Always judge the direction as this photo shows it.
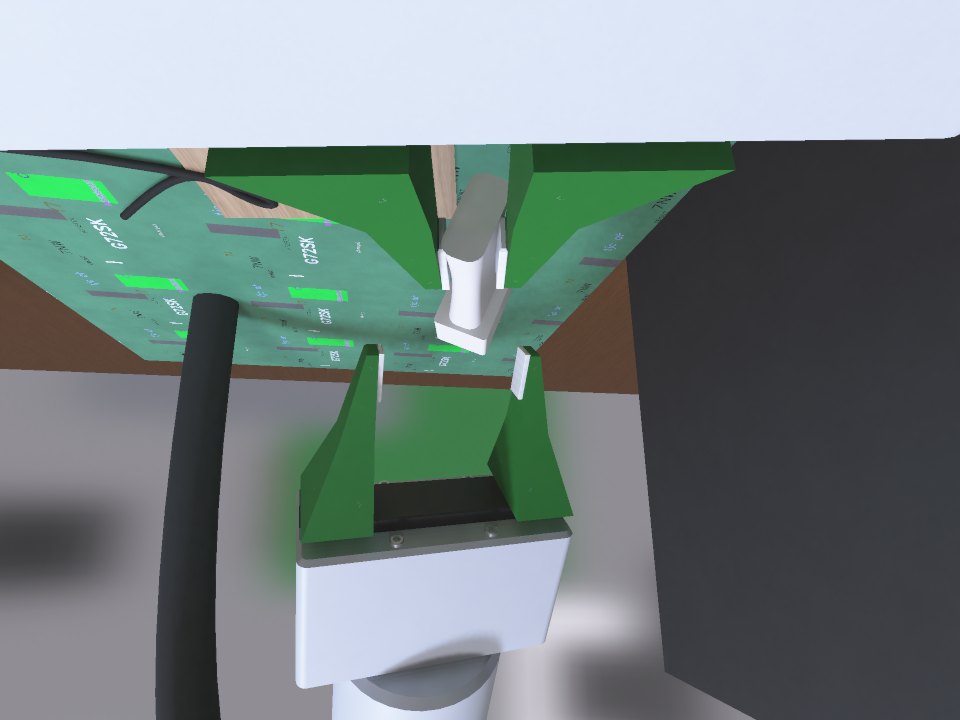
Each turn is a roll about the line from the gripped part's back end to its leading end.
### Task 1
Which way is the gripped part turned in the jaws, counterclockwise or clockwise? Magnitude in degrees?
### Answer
23° clockwise
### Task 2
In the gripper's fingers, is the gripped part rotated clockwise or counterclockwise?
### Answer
Clockwise
